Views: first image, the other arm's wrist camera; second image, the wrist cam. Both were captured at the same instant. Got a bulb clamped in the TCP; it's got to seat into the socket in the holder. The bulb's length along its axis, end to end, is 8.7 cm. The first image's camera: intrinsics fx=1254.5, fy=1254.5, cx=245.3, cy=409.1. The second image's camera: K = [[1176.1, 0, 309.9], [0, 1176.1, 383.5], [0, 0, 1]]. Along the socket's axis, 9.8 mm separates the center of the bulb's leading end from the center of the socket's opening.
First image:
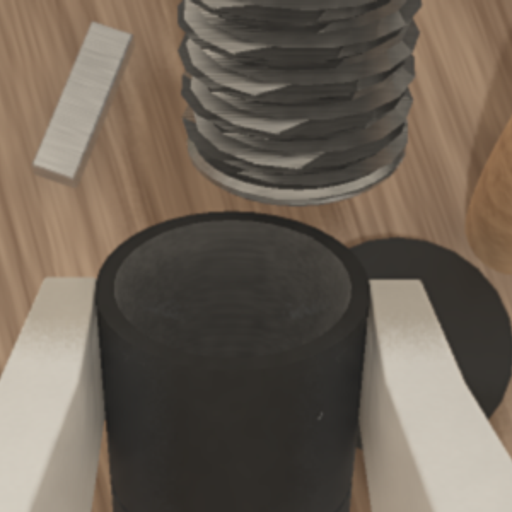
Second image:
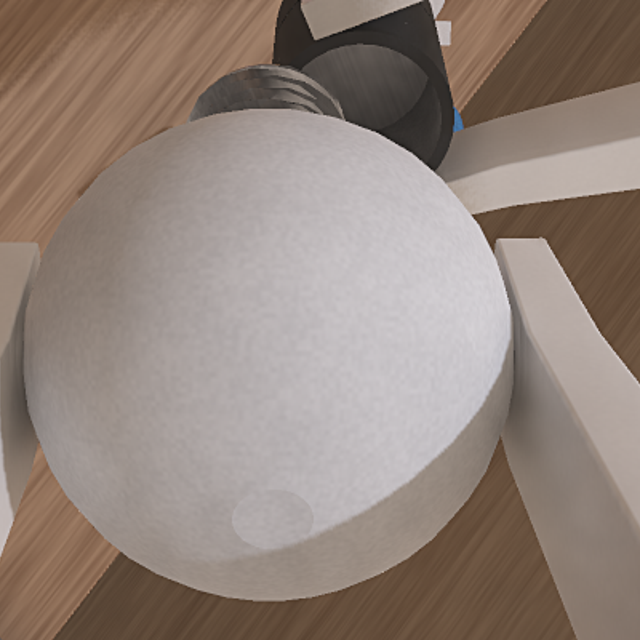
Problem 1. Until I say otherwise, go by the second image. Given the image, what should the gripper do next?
Tilt the bulb's tail end 3° to the left, pivoting on its leading end. Move the bulb 14.9 mm to the right and 1.3 mm further from the camera. Then push it straight in.
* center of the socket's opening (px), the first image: [232, 284]
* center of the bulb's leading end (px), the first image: [296, 148]
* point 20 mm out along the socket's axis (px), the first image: [233, 122]
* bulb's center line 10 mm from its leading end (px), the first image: [297, 68]
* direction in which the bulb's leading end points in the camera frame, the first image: [0.01, 0.73, 0.68]
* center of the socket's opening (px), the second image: [360, 123]
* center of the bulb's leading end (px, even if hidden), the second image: [267, 139]
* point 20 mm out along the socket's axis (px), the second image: [363, 177]
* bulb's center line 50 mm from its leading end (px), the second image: [269, 313]
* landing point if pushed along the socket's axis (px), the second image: [269, 114]
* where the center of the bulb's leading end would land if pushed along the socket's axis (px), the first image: [293, 221]
